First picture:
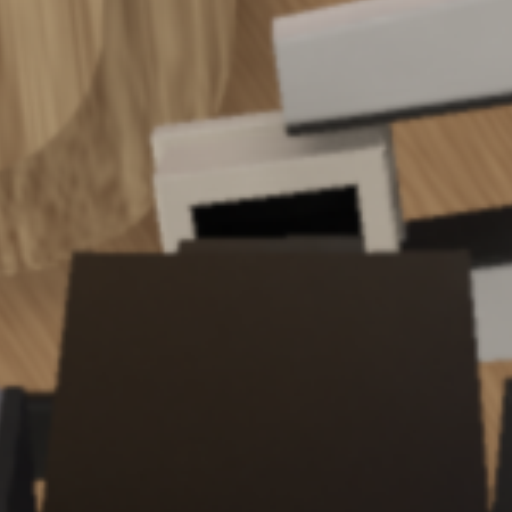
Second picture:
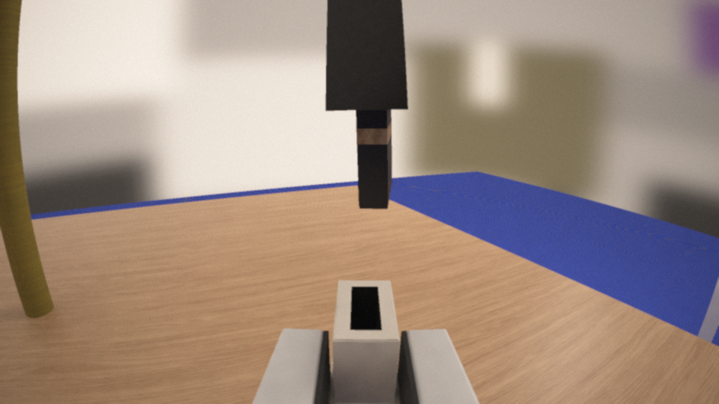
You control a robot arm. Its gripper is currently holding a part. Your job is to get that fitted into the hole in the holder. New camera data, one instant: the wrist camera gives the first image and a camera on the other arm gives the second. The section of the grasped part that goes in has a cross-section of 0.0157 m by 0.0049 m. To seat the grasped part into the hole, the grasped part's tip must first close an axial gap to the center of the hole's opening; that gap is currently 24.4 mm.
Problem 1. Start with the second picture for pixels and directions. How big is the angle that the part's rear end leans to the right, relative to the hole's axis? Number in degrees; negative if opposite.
-2

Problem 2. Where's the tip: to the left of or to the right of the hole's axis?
right

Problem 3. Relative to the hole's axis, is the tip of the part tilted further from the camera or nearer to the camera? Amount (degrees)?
0°

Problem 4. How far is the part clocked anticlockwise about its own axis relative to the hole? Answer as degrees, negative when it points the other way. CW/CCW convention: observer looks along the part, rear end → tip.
-7
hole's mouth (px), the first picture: [277, 224]
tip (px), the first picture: [271, 264]
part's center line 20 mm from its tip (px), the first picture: [270, 337]
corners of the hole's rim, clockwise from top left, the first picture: [189, 205], [357, 183], [365, 242], [197, 263]
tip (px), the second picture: [377, 196]
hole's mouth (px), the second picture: [365, 306]
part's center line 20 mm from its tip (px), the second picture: [375, 87]
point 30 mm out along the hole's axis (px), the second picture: [368, 166]
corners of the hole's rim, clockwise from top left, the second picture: [351, 286], [377, 286], [381, 330], [350, 330]
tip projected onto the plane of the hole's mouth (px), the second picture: [373, 306]
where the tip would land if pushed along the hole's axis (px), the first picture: [275, 206]

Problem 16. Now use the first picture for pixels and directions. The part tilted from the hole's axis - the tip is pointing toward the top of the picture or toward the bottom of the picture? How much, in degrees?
2° up
